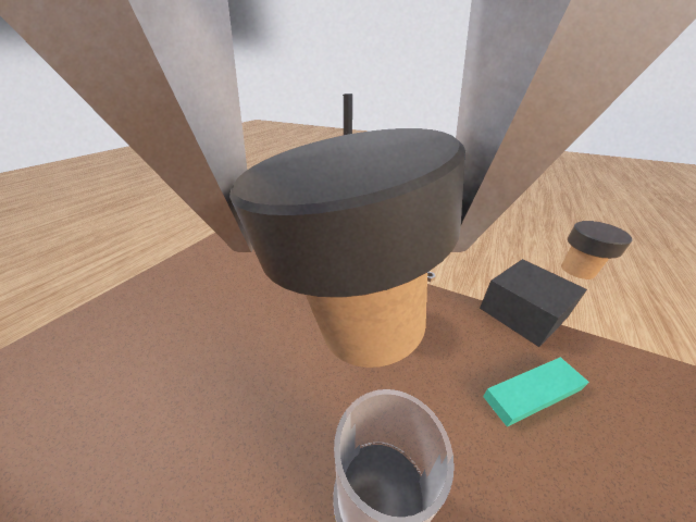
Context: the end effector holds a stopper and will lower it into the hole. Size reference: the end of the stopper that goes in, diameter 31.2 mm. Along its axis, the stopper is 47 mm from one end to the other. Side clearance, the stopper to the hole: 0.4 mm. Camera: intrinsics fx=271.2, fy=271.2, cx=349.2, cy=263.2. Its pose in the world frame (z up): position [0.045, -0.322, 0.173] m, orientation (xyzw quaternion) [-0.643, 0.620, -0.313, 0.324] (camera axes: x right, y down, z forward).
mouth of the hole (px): (392, 446)
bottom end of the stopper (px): (372, 321)
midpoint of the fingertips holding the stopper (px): (349, 248)
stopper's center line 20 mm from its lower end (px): (362, 267)
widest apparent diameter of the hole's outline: 125 px
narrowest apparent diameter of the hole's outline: 104 px
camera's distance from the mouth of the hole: 10.0 cm
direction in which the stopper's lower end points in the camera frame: [0.18, 0.80, 0.58]
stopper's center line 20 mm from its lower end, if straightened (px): (377, 266)
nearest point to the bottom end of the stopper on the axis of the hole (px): (406, 388)
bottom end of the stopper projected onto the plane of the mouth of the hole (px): (368, 382)
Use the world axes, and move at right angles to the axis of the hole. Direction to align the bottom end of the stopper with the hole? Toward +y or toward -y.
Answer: -y
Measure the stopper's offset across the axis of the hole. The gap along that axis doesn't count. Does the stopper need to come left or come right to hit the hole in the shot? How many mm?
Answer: Right, 10.6 mm
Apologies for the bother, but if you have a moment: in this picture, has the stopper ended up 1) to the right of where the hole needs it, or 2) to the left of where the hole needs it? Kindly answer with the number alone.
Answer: 2
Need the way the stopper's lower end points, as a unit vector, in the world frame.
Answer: [-0.01, -0.18, -0.98]
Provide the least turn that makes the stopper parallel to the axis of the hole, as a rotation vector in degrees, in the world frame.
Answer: [10, 0, 0]
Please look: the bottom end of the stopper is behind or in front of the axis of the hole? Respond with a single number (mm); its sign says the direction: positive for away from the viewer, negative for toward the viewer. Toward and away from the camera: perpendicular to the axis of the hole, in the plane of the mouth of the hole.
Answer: 18.2
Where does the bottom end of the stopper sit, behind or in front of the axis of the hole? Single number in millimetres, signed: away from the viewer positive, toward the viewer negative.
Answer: 18.2
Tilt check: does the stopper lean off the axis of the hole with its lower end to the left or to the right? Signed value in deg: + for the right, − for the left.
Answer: 10.0
